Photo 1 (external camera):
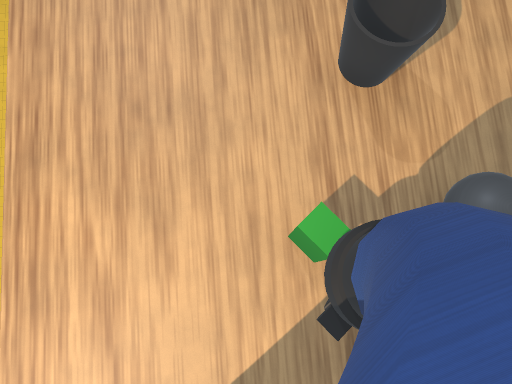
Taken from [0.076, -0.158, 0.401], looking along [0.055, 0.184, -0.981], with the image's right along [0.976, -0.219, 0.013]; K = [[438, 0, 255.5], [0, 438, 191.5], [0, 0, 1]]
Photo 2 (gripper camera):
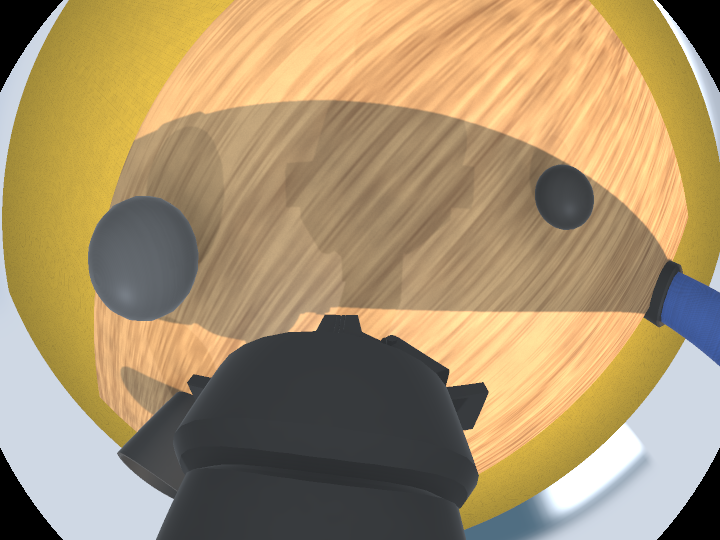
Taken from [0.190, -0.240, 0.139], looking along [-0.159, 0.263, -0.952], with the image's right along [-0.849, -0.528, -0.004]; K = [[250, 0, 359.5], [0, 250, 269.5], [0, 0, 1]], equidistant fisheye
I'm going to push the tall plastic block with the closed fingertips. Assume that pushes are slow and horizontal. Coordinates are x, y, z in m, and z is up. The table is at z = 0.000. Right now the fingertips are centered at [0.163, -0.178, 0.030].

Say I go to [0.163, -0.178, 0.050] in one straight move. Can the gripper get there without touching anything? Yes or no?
Yes
